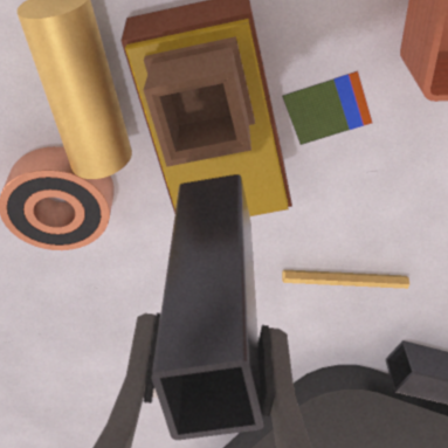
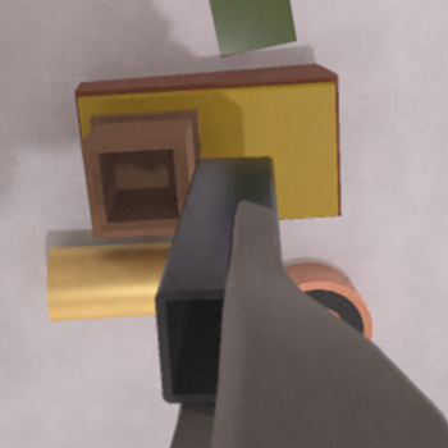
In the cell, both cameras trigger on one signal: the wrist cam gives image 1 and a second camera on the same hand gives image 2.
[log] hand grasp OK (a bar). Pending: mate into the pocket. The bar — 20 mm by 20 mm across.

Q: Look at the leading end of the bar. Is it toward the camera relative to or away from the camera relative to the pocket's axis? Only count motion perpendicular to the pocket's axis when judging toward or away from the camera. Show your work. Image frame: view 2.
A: View 2: tip at (236, 193), pocket at (138, 188)
View 1: tip at (215, 205), pocket at (198, 120)
Let g be the gap along the axis, d the offset away from view 2's camera, and s the offset to the right in view 2
s ≈ 25.6 mm
In view 2 it looks -9.0 mm out along the axis: 0.35 g + 0.92 d - 0.19 s = -9.0
In view 1 it looks 26.3 mm out along the axis: 0.46 g + 0.89 s = 26.3
Solving: g = 7.6 mm, d = -7.4 mm
Answer: toward

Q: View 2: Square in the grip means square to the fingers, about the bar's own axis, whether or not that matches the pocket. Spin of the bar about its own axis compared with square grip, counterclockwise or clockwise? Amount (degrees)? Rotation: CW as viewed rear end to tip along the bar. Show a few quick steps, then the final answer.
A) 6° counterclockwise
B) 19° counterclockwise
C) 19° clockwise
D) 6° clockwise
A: Across its tip, its midline runs from (198, 194) to (274, 192)
Square in the fingers, that would run from (199, 182) to (272, 204)
So it's rolled about 19° counterclockwise
Answer: B

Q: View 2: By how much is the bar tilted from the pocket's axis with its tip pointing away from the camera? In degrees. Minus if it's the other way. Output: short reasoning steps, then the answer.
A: If it were straight, the bar would be seen about 19° from end-on
It's seen about 20° from end-on
Its rear end leans 20 - 19 = 1° away from the camera, so its tip points toward the camera
Answer: -1

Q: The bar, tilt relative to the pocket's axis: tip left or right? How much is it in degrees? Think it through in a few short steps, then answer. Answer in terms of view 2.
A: Tip at (236, 193)
10 mm back along its center line: (234, 207)
If it were straight, that would be at (236, 207)
The difference has a component of 1.0 px left
At about 4.04 px/mm, that's 1.0 / 4.04 = 0.2 mm
Its rear end leans asin(0.2 / 10) = 1° that way, so its tip points right
Answer: right, 1°
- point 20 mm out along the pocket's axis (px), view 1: (196, 153)
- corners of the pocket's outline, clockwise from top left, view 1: (158, 98), (223, 85), (237, 142), (175, 154)
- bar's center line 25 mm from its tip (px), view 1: (213, 256)
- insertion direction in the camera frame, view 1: [-0.01, -0.40, 0.92]
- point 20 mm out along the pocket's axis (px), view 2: (126, 215)
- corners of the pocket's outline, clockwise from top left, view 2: (96, 155), (172, 150), (179, 220), (105, 225)
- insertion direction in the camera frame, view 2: [-0.03, -0.27, 0.96]
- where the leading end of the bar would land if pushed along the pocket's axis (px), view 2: (236, 184)
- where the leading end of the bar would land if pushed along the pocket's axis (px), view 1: (215, 191)

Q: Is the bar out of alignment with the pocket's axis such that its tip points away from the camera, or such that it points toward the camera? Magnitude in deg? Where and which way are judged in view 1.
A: away, 1°
